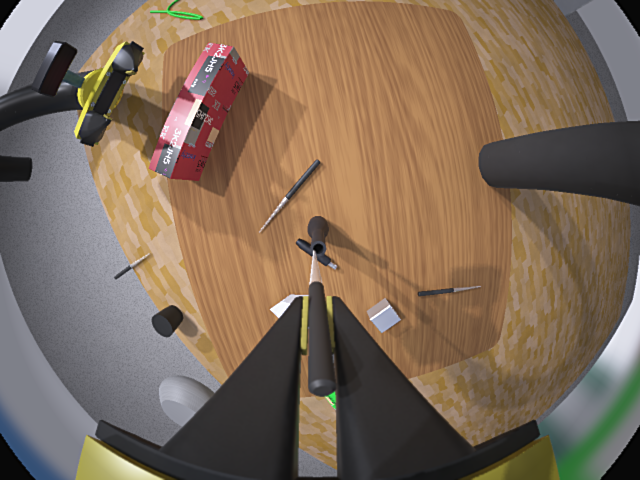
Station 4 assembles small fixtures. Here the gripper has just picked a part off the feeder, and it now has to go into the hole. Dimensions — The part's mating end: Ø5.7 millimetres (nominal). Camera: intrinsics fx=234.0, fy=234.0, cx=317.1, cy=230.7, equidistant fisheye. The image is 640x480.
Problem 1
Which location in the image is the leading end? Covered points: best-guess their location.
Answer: (314, 251)

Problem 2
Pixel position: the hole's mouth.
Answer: (318, 248)

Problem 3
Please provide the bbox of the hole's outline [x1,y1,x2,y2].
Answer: [313, 243, 323, 253]

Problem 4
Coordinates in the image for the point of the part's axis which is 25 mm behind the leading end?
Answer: (315, 266)

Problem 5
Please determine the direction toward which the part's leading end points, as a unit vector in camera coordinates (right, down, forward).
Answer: [-0.03, -0.21, 0.98]

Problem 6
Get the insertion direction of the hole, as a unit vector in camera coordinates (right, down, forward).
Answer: [0.00, -0.16, 0.99]

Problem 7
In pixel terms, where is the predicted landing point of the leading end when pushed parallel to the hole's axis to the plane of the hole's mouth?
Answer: (314, 249)

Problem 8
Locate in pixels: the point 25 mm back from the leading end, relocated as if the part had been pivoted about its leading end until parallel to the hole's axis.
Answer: (313, 263)

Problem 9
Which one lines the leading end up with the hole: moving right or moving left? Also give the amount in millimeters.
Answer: 2.5 mm right

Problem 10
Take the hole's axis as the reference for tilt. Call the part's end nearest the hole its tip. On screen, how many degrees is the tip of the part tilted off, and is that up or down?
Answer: 3.4°, up

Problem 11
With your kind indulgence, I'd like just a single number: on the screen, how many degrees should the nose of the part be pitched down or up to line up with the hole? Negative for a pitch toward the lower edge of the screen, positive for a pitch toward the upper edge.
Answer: -3.4°

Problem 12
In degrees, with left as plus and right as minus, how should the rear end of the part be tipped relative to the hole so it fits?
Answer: +1.8°

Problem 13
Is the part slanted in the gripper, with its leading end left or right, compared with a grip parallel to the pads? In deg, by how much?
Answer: 1.8° left
